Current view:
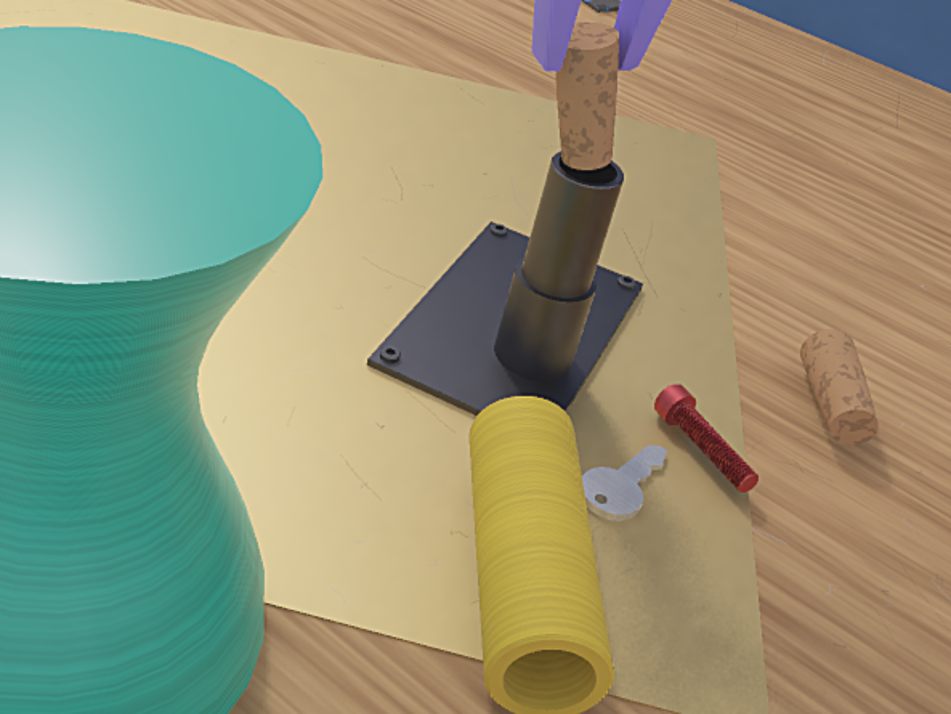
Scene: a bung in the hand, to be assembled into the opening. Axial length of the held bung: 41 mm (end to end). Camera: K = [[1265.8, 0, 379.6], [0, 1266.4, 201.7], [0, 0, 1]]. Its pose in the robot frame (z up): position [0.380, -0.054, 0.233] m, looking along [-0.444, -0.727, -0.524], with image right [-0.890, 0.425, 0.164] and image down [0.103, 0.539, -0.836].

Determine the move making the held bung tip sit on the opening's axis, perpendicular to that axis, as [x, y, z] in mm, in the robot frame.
[-1.1, 0.7, 0.0]
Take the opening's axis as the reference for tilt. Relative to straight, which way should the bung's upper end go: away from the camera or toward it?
Its upper end should go away from the camera.
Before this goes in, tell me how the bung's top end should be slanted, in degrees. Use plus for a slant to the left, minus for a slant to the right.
-14°
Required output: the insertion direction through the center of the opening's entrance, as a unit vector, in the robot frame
[0.00, 0.00, -1.00]
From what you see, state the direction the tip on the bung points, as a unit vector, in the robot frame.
[-0.23, 0.11, -0.97]
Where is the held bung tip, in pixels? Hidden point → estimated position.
(586, 157)
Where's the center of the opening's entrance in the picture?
(587, 167)
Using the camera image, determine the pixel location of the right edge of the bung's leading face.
(611, 158)
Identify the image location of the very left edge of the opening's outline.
(558, 159)
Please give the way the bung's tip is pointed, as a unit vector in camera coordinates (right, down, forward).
[0.09, 0.84, 0.53]
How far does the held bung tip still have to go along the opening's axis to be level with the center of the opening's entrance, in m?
0.004 m
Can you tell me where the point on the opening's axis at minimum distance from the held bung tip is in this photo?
(590, 157)
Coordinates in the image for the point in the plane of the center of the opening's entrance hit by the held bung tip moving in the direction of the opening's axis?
(584, 166)
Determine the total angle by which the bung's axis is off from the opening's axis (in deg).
15
